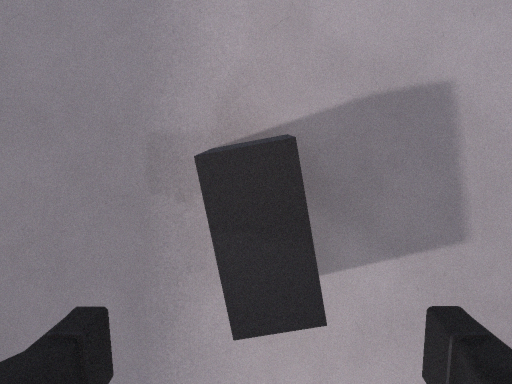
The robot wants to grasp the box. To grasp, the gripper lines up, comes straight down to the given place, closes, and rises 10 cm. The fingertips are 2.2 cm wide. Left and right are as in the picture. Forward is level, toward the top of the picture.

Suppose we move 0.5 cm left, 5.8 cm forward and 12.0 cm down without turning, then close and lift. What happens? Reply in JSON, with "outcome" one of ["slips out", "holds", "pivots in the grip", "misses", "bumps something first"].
{"outcome": "holds"}

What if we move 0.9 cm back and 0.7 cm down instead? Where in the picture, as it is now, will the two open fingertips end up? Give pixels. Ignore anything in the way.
(121, 353) and (412, 354)

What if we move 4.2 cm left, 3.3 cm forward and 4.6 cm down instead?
(51, 209) and (282, 208)

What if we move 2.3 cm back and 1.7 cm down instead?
(133, 372) and (399, 373)
